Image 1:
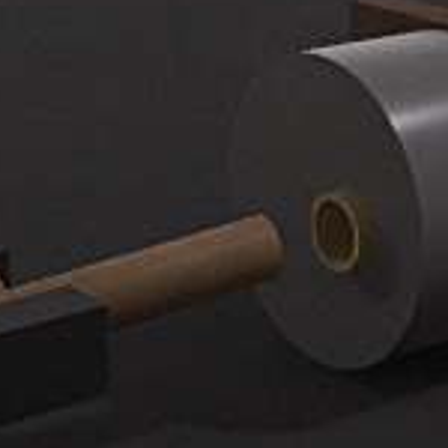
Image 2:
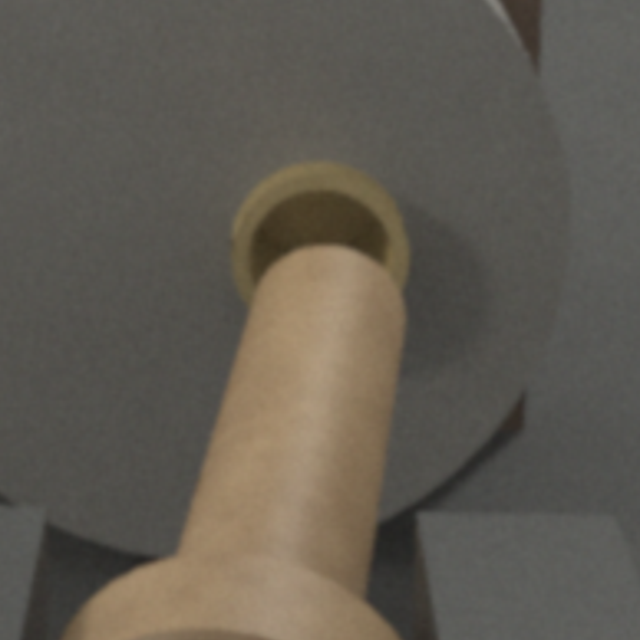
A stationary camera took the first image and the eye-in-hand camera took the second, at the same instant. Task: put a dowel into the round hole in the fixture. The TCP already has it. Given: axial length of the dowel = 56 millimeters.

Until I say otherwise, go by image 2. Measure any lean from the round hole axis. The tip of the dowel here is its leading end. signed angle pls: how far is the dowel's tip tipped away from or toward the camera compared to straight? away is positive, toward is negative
-5°

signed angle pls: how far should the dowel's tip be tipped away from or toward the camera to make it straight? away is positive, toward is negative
+5°

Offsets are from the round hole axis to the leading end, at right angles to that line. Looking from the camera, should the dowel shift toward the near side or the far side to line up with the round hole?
Far side

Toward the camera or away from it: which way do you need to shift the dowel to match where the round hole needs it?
Away

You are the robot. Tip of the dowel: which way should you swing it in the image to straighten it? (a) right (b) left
b

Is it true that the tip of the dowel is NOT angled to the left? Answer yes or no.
yes

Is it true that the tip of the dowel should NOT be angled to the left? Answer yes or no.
no
